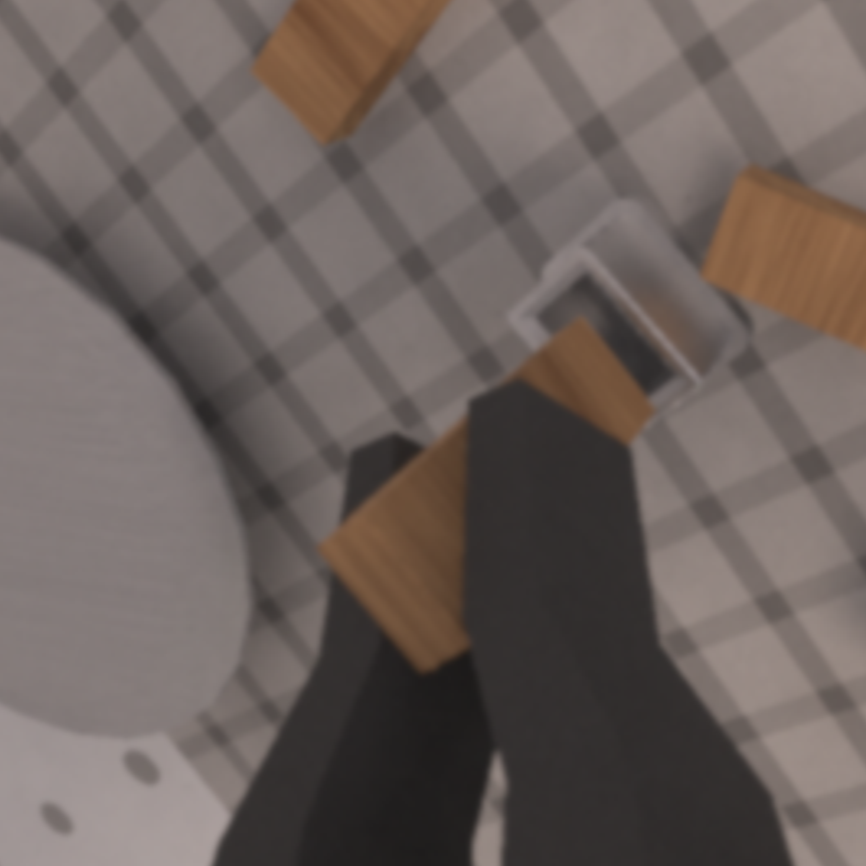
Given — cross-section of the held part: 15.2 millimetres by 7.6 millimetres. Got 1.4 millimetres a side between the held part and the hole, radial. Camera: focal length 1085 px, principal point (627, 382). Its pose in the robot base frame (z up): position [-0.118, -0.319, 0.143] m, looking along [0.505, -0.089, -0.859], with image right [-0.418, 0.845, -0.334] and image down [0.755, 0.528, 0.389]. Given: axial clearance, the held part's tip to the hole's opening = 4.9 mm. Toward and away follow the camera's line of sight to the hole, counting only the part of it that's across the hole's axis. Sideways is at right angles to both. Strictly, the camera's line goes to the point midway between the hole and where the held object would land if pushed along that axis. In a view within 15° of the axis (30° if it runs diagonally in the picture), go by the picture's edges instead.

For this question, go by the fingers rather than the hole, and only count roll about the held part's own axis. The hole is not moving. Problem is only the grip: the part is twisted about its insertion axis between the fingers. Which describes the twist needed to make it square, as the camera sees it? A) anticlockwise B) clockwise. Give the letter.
B

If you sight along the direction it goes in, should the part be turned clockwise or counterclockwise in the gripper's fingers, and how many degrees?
Clockwise, 11 degrees

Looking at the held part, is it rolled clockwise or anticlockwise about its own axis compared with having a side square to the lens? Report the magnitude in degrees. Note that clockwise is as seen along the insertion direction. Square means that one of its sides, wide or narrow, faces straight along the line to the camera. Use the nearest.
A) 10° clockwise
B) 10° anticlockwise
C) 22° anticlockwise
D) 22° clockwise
A

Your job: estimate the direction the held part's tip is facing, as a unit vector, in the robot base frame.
[-0.04, 0.01, -1.00]

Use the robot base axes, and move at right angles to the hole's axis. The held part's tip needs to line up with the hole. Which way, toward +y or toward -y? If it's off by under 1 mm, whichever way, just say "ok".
-y

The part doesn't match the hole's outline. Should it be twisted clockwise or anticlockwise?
anticlockwise

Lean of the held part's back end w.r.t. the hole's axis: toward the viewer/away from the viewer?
Away

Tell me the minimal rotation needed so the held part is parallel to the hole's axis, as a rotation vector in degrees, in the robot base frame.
[-1, -2, 0]

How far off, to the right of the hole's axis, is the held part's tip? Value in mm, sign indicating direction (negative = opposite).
+2.2

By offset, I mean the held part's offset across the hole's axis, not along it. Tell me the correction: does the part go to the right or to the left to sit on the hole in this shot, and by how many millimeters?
To the left, 2.2 millimeters

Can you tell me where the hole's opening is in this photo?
(600, 350)

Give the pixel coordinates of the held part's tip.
(599, 377)

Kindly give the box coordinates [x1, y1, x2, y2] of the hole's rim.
[529, 275, 673, 422]

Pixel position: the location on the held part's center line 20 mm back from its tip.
(530, 450)

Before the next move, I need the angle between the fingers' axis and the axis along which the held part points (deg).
40

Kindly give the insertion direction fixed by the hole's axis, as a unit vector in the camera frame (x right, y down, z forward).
[0.33, -0.39, 0.86]

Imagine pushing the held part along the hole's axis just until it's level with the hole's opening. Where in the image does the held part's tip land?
(612, 362)
